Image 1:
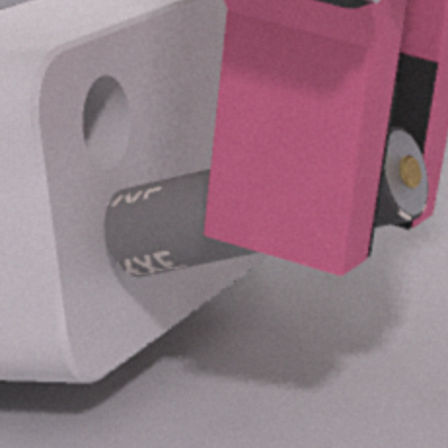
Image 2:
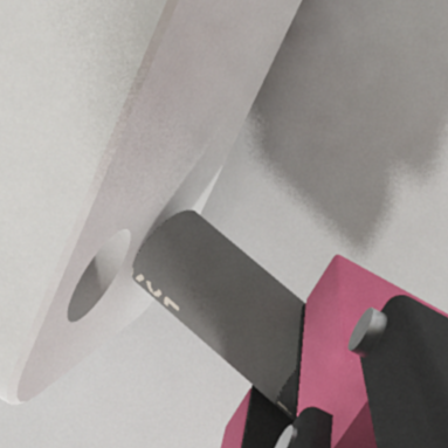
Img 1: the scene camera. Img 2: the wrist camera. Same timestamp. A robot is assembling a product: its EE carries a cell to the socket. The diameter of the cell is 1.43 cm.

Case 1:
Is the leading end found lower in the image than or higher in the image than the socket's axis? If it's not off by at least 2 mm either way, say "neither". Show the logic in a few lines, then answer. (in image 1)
Leading end at [131, 233], socket at [106, 122]
Gap along the axis ≈ 1.7 mm
Pushed straight in, it lands at [121, 233]
Its miss has a component of 110.8 px down in the image
Scale that way ≈ 6.35 px/mm
Offset = 110.8 / 6.35 = 17.4 mm
Answer: Lower

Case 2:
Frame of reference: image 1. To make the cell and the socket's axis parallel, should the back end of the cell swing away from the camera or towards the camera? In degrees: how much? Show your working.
If it were straight, the cell would be seen about 62° from end-on
It's seen about 54° from end-on
Its back end leans 62 - 54 = 8° towards the camera, so its leading end points away from the camera
Answer: 8° away

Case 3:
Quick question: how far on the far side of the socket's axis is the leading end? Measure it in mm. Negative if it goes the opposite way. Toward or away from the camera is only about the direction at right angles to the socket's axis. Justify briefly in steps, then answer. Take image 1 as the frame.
Image 1: leading end at [131, 233], socket at [106, 122]
Image 2: leading end at [164, 245], socket at [99, 275]
Let g be the gap along the axis, d the offset away from image 1's camera, and s the offset downward in image 1
s ≈ 17.5 mm
In image 1 it looks 3.6 mm out along the axis: 0.87 g + 0.49 d - 0.02 s = 3.6
In image 2 it looks -9.1 mm across the axis (down is positive): -0.97 d - 0.24 s = -9.1
Solving: g = 1.7 mm, d = 5.1 mm
Answer: +5.1

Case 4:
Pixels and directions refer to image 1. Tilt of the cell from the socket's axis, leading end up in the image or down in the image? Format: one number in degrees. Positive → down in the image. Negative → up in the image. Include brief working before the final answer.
Leading end at [131, 233]
50 mm back along its center line: [406, 172]
If it were straight, that would be at [429, 236]
The difference has a component of 64.5 px up in the image
At about 6.64 px/mm, that's 64.5 / 6.64 = 9.7 mm
Its back end leans asin(9.7 / 50) = 11° that way, so its leading end points down in the image
Answer: +11
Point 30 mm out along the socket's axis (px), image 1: [285, 121]
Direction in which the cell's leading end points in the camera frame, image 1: [-0.91, 0.20, 0.36]
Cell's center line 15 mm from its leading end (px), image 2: [235, 305]
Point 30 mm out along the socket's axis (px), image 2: [288, 387]
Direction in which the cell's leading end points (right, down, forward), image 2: [-0.75, -0.62, 0.22]
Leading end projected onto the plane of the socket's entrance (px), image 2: [155, 239]

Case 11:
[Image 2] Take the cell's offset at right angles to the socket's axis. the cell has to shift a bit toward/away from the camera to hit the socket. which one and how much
toward, 16.0 mm

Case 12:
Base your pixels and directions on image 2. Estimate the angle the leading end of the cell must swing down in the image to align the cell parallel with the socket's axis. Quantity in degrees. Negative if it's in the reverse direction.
+10
